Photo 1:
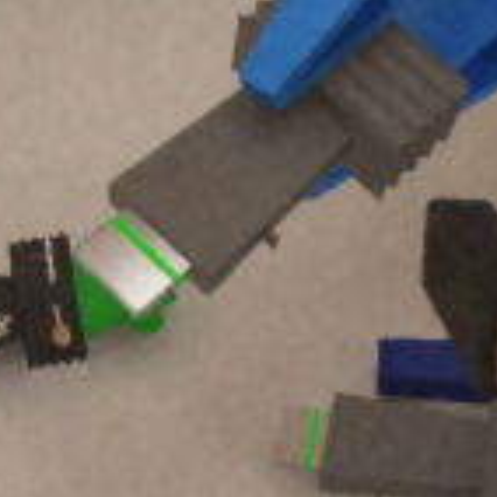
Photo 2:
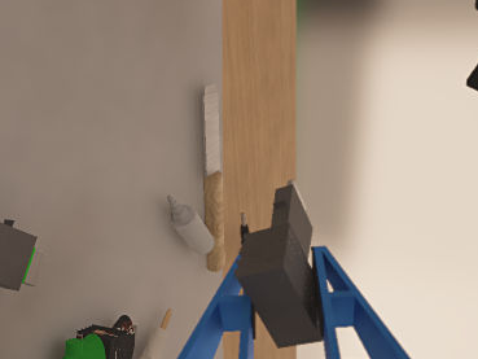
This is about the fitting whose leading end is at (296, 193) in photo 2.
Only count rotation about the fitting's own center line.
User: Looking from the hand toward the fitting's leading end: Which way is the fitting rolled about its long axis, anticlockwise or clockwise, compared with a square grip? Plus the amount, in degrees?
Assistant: anticlockwise, 19 degrees
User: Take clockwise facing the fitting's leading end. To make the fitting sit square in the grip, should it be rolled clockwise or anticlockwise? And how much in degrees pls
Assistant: anticlockwise, 19 degrees
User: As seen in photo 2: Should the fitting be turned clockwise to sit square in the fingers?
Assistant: yes
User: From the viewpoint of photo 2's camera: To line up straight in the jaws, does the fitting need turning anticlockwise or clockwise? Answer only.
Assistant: clockwise
